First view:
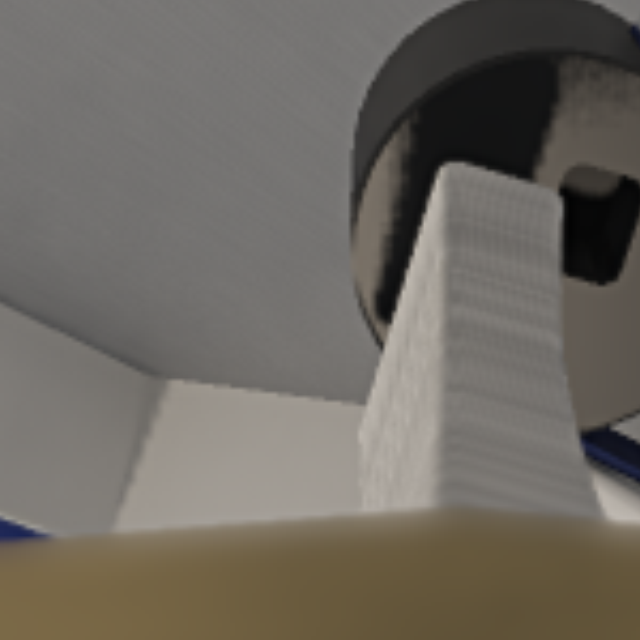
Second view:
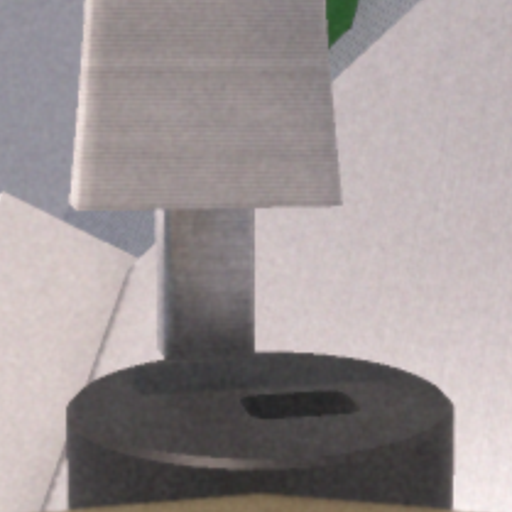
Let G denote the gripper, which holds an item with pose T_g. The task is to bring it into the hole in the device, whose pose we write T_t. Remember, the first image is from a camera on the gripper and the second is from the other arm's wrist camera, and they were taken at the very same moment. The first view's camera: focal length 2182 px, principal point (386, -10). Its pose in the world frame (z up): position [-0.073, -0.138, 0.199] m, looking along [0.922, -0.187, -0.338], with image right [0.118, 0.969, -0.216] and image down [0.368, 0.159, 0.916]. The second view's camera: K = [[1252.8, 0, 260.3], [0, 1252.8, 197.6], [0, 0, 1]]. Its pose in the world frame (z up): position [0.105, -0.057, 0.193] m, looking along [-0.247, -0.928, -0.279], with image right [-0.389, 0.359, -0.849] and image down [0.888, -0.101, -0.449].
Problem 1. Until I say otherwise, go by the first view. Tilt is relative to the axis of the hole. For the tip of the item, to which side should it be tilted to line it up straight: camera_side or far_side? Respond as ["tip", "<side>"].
["tip", "camera_side"]
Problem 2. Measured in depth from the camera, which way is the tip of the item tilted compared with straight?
Away from the camera
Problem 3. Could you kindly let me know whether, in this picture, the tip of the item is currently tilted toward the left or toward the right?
The tip is tilted toward the right.
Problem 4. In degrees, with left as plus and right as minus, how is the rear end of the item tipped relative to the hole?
+2°
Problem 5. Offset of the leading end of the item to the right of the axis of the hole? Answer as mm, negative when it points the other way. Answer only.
-10.9
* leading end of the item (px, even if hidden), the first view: (459, 273)
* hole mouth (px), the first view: (592, 225)
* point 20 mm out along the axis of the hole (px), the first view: (620, 303)
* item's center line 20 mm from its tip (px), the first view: (459, 351)
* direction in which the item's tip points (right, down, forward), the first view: [0.03, -0.14, 0.99]
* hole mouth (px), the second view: (299, 404)
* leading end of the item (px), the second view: (205, 352)
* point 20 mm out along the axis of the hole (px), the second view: (299, 157)
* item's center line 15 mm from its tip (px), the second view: (204, 179)
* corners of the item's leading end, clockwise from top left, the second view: (155, 348), (244, 344), (257, 357), (164, 361)
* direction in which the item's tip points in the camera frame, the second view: [0.00, 1.00, 0.08]
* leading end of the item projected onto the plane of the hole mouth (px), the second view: (205, 379)
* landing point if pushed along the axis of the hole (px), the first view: (458, 264)
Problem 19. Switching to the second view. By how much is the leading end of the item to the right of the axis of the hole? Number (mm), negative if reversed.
-7.8
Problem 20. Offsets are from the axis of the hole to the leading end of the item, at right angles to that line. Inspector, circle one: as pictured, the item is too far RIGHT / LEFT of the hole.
Left
